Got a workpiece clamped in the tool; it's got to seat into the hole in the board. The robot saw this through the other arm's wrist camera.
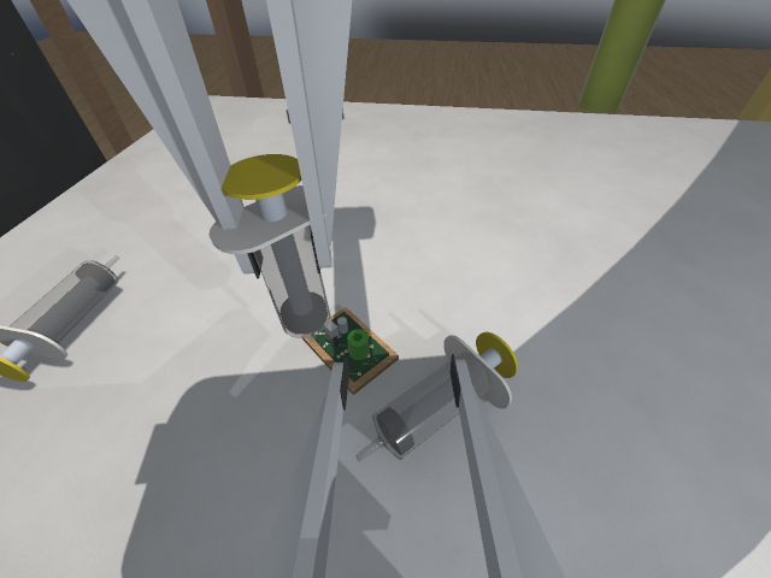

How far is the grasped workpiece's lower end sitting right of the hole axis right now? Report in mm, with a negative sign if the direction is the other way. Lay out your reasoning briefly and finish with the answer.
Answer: Leading end at (312, 339), hole at (357, 337)
Gap along the axis ≈ 11.4 mm
Pushed straight in, it lands at (316, 352)
Its miss has a component of 43.8 px left
Scale that way ≈ 2.02 px/mm
Offset = 43.8 / 2.02 = 21.7 mm
So: -21.7
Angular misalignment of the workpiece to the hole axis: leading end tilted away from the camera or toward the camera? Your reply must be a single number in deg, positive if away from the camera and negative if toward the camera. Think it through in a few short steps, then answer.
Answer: Leading end at (312, 339)
50 mm back along its center line: (287, 258)
If it were straight, that would be at (292, 260)
The difference has a component of 2.5 px away from the camera
At about 1.75 px/mm, that's 2.5 / 1.75 = 1.4 mm
Its back end leans asin(1.4 / 50) = 2° that way, so its leading end points toward the camera
So: -2
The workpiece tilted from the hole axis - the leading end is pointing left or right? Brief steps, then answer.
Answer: Leading end at (312, 339)
50 mm back along its center line: (287, 258)
If it were straight, that would be at (292, 260)
The difference has a component of 4.1 px left
At about 2.76 px/mm, that's 4.1 / 2.76 = 1.5 mm
Its back end leans asin(1.5 / 50) = 2° that way, so its leading end points right
So: Right
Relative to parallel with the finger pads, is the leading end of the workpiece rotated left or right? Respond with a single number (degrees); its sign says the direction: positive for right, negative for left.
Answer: 2
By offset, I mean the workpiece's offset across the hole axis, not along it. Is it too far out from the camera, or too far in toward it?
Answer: Too far in toward the camera, 4.4 mm.
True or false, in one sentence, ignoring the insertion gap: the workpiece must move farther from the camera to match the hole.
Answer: True, it must move farther from the camera.
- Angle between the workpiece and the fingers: 2 deg
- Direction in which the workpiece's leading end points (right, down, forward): [0.05, 0.71, 0.70]
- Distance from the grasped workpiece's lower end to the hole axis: 22.1 mm
